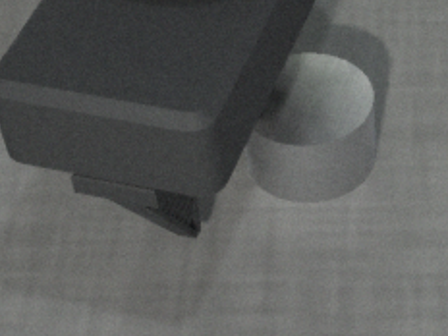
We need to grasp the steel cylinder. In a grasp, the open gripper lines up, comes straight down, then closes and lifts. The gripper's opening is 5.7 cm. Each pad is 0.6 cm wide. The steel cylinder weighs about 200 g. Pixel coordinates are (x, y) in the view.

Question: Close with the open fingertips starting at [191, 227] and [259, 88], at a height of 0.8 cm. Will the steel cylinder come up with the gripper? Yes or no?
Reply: No
